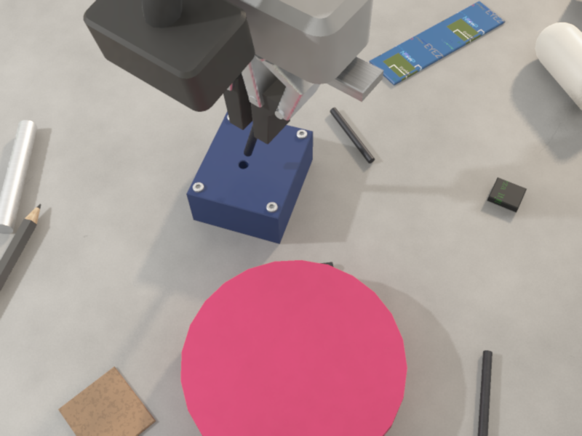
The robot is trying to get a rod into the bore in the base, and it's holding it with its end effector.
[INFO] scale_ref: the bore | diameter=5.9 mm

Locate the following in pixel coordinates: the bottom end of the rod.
(247, 152)

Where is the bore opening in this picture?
(243, 164)

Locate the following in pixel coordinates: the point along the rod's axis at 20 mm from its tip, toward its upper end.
(253, 137)

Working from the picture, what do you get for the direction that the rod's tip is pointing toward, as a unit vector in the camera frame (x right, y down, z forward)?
[-0.20, 0.33, 0.92]

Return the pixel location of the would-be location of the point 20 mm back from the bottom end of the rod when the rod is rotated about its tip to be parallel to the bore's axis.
(245, 130)

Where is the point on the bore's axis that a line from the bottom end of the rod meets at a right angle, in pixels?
(241, 148)

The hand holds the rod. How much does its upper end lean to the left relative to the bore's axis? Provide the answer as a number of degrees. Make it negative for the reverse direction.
-11.1

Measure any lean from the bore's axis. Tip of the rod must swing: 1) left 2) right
2

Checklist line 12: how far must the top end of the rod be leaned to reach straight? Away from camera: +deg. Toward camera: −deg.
13.6°

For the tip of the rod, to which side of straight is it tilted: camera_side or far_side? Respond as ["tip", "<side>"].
["tip", "far_side"]

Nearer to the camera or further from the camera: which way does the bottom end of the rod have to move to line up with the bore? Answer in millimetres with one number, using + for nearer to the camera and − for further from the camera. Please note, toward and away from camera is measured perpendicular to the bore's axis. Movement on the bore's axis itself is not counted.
-3.8

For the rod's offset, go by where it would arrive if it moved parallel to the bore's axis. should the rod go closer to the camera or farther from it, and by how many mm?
farther from the camera, 3.8 mm
